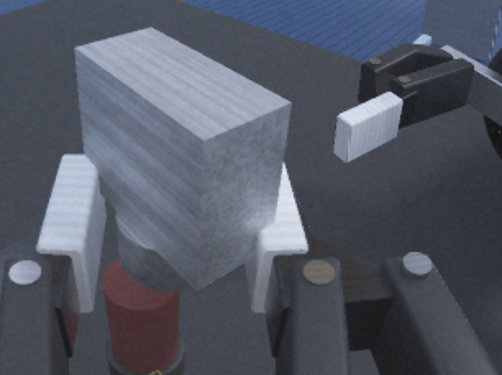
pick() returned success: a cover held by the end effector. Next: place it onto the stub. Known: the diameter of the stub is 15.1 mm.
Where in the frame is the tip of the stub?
(141, 280)
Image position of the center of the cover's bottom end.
(171, 254)
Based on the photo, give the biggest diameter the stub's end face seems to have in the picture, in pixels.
77 px
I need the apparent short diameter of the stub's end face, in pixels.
57 px
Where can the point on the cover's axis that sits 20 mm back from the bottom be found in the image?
(171, 169)
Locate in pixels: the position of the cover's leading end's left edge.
(119, 255)
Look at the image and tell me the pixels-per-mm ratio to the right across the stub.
5.1
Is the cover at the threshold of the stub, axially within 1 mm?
No
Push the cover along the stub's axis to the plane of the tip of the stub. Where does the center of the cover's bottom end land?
(171, 280)
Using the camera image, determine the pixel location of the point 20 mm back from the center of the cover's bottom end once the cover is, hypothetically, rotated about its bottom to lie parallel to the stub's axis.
(171, 169)
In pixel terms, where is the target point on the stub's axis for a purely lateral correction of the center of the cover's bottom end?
(139, 253)
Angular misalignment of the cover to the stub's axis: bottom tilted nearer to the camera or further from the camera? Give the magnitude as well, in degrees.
0 deg
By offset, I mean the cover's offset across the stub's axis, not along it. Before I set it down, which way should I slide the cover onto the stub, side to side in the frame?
Left
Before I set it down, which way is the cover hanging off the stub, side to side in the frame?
Right
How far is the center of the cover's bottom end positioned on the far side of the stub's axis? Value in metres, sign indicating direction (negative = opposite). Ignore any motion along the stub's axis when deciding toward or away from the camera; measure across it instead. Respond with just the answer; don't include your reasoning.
-0.0004
